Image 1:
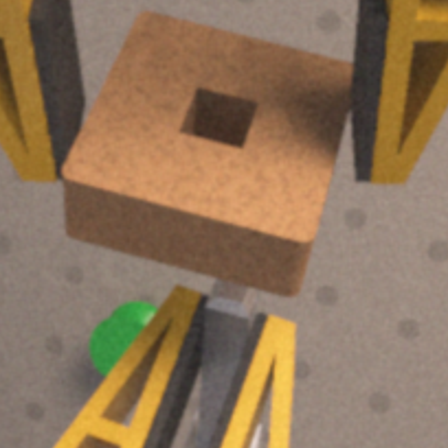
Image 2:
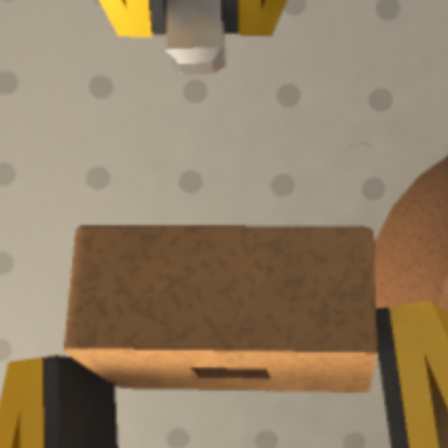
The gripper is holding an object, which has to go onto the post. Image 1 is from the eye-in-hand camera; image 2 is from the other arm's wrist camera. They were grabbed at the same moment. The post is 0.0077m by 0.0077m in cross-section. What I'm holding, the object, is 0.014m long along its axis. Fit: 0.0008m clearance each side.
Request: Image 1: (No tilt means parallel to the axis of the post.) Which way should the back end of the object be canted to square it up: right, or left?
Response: It should be canted left.
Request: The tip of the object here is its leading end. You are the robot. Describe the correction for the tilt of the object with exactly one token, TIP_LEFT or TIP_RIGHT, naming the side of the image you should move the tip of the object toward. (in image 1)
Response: TIP_RIGHT
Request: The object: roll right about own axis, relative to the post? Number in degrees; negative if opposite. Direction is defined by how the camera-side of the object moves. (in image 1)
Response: 1
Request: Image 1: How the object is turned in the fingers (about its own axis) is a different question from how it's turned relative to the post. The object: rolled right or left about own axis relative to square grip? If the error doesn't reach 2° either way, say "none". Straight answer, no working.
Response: left
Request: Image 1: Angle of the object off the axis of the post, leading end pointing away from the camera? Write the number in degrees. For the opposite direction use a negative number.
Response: 4
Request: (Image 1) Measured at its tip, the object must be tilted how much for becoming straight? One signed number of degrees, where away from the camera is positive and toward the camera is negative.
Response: -4°
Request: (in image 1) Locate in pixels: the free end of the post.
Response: (233, 289)
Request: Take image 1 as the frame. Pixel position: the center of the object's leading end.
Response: (212, 178)
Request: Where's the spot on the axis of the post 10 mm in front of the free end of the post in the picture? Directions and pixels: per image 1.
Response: (237, 253)
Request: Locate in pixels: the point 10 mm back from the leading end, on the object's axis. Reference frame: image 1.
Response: (217, 136)
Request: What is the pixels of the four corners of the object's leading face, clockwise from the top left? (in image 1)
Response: (138, 72), (345, 126), (297, 301), (61, 237)
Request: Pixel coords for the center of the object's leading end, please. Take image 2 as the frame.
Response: (235, 260)
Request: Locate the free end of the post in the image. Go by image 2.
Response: (197, 68)
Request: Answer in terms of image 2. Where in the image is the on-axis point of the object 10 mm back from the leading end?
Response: (232, 339)
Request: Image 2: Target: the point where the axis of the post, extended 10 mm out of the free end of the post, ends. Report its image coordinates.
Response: (197, 136)
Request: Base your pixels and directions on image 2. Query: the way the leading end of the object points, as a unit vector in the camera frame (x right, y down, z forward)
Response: [0.02, -0.90, 0.43]
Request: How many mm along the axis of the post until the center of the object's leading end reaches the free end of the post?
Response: 27.3 mm
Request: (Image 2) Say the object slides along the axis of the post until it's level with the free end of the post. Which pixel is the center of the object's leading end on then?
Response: (230, 65)
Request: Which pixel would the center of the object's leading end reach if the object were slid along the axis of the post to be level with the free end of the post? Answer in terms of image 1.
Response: (205, 285)
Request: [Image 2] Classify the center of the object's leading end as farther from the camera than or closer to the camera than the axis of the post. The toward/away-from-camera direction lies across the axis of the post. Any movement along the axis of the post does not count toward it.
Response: closer
